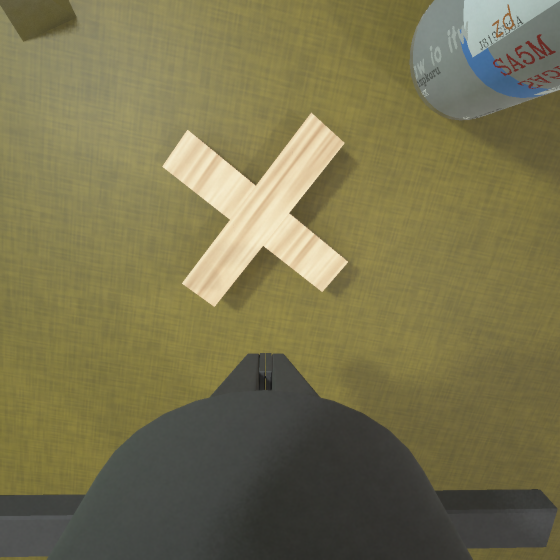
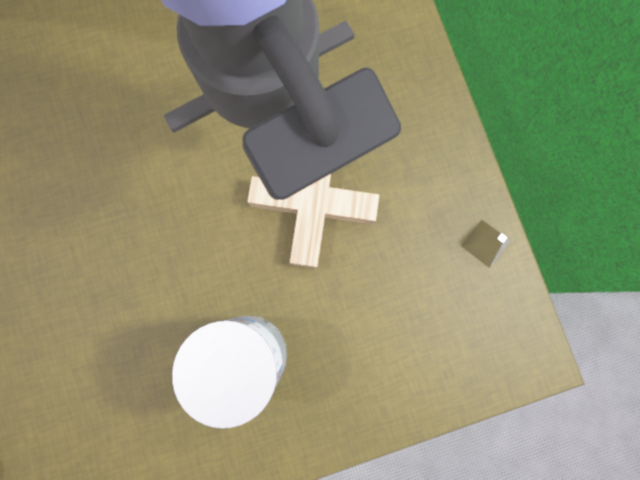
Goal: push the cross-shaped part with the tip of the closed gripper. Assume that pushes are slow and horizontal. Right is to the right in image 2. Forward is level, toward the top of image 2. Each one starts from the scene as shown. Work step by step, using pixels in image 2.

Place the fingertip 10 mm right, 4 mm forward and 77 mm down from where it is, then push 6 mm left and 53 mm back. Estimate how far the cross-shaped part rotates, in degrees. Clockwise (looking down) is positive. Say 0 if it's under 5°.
Center of mass: (313, 200)
Path: (290, 146) to (284, 199)
Looking along the push, its line passes 28 mm right of the center of mass.
Pushing on the right turns it counterclockwise.
Answer: -20

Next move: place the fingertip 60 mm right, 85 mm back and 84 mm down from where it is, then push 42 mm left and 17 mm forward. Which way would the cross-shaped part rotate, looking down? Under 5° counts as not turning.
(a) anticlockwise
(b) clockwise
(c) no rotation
Center of mass: (313, 200)
Path: (342, 238) to (298, 221)
Looking along the push, its line passes 24 mm left of the center of mass.
Pushing on the left turns it clockwise.
Answer: b
